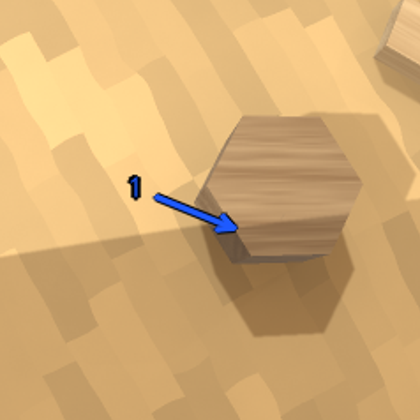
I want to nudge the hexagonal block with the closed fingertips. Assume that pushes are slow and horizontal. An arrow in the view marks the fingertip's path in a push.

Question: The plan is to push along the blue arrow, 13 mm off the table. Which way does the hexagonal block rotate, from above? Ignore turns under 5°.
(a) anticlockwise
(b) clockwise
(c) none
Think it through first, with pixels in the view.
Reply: The push goes from [157, 197] to [233, 228].
In the view, it goes mostly right.
The center of mass is at [275, 193].
The push's line passes below the center of mass.
Pushing right, below the center of mass, turns it counterclockwise.
Answer: a
